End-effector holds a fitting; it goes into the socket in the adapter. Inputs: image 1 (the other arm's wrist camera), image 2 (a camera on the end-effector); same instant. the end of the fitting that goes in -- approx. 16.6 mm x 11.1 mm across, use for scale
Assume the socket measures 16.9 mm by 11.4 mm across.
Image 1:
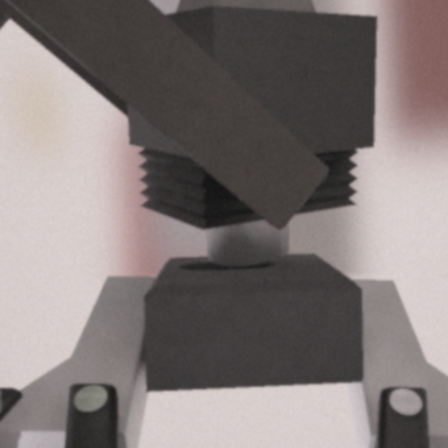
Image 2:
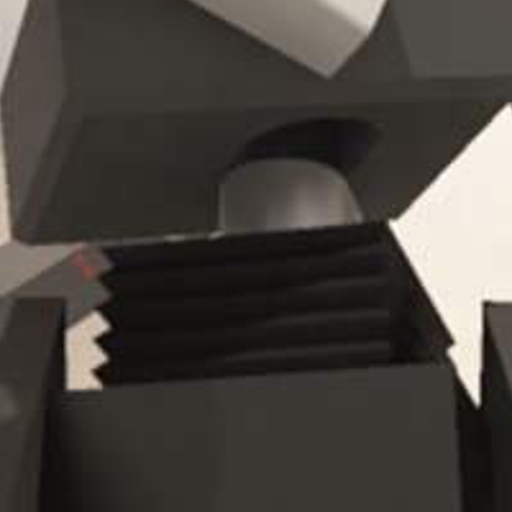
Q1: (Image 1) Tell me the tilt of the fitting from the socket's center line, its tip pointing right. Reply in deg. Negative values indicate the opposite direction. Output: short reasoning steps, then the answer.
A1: Tip at [249, 255]
30 mm back along its center line: [247, 94]
If it were straight, that would be at [245, 95]
The difference has a component of 0.8 px right
At about 5.45 px/mm, that's 0.8 / 5.45 = 0.1 mm
Its tail end leans asin(0.1 / 30) = 0° that way
So: 0
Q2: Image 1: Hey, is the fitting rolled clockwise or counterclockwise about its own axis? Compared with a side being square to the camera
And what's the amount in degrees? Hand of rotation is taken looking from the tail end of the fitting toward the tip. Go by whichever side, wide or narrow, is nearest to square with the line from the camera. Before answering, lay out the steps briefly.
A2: Across its tip, its midline runs from [213, 262] to [282, 249]
Square to the camera, that would run from [207, 256] to [290, 255]
So it's rolled about 33° counterclockwise
So: counterclockwise, 33 degrees
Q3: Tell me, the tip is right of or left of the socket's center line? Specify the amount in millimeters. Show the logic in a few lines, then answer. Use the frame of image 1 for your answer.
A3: Tip at [249, 255], socket at [227, 265]
Gap along the axis ≈ 1.7 mm
Pushed straight in, it lands at [249, 264]
Its miss has a component of 21.5 px right
Scale that way ≈ 5.33 px/mm
Offset = 21.5 / 5.33 = 4.0 mm
So: right, 4.0 mm
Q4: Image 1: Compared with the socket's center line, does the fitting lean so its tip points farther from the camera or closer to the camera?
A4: farther
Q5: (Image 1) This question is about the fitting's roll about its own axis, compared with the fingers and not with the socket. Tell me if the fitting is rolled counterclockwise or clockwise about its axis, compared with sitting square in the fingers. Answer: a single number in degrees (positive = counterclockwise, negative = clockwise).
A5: 16
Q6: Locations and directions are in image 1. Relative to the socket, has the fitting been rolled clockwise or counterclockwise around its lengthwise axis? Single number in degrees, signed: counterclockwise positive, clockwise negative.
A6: 30
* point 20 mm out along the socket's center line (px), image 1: [225, 158]
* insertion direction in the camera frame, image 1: [0.02, 1.00, 0.02]
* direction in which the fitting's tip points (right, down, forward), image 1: [0.01, 0.98, 0.19]
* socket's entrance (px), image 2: [300, 158]
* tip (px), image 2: [290, 193]
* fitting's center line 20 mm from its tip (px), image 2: [292, 421]
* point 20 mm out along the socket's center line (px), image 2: [341, 387]
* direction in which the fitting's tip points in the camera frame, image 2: [0.00, -0.84, 0.54]
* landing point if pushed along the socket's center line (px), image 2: [287, 175]
